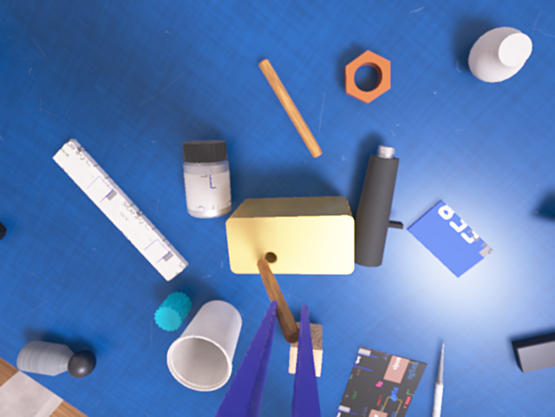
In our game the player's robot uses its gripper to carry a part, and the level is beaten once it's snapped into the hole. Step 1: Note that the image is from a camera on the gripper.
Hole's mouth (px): (270, 258)
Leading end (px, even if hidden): (261, 263)
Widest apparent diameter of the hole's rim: 13 px
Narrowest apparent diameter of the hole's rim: 11 px
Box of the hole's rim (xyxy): [264, 252, 276, 263]
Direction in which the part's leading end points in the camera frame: [-0.23, -0.29, 0.93]
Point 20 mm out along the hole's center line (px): (265, 273)
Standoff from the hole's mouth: 1.4 mm
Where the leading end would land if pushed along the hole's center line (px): (262, 262)
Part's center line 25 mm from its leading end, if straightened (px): (254, 283)
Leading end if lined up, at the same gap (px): (270, 259)

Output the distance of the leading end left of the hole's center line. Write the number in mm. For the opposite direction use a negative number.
3.9

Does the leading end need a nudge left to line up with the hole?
No

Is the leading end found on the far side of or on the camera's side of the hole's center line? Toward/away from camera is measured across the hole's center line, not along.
Far side

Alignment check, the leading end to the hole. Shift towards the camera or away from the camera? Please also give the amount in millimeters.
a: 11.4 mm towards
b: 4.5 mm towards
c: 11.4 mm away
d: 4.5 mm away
b

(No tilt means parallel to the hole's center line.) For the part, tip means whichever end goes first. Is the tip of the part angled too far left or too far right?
Too far left
